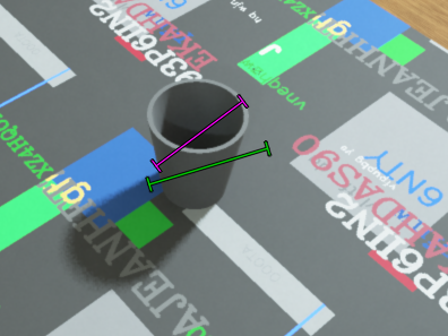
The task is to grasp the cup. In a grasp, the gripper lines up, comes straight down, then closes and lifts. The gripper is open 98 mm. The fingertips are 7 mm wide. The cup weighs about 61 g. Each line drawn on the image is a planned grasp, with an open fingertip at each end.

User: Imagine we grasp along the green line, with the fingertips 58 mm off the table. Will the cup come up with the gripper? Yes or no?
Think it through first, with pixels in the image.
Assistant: Open fingertips: [149, 184] and [267, 148]
Way in: clear.
The fingers overlap it by 27 mm from their tips.
They meet a corner or a slope.
That's too steep for friction to hold.
Answer: No
